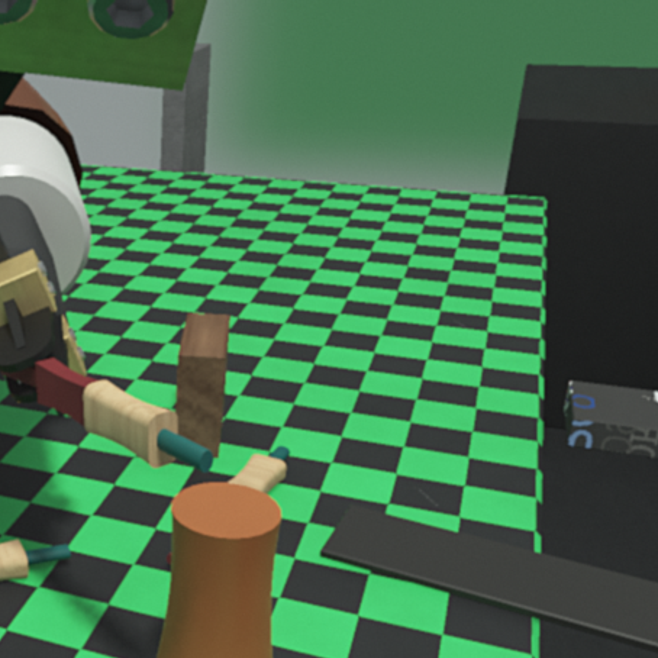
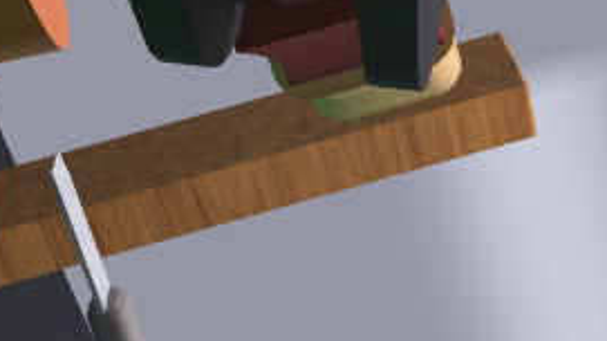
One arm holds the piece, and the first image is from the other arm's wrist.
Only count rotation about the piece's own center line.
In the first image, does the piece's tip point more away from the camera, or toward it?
toward

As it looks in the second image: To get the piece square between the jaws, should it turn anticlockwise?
no

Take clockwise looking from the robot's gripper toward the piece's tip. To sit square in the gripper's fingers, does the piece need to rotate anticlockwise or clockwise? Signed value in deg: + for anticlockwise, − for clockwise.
-22

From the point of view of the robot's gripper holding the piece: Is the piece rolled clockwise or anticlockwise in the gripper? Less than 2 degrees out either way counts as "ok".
anticlockwise

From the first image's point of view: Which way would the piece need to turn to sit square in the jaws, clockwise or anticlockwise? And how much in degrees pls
anticlockwise, 22 degrees
